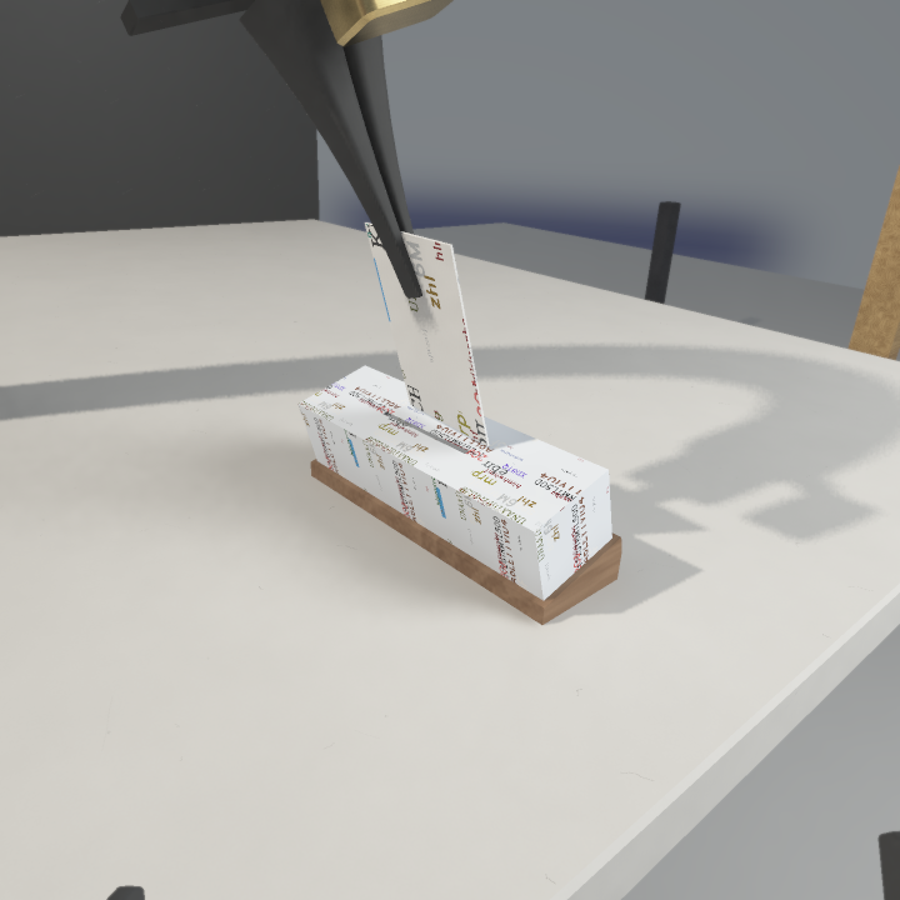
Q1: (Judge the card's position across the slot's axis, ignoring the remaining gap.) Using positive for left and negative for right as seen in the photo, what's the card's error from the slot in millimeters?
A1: -10.9 mm
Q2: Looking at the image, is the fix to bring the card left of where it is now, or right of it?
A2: The fix is to bring it left.
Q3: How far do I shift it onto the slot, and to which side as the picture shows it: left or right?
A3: 10.9 mm to the left
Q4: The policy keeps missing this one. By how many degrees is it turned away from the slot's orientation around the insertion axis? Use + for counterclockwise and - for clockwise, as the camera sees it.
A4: -4°
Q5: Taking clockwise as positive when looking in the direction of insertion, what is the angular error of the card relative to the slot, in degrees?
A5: 4°
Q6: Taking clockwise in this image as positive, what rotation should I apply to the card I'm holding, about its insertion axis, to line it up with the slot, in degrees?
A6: -4°
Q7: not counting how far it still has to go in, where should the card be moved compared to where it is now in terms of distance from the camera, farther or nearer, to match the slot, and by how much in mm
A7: farther, 1.8 mm
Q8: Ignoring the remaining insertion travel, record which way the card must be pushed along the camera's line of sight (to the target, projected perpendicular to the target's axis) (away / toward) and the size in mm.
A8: Away, 1.8 mm
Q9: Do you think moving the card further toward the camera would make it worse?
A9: Yes
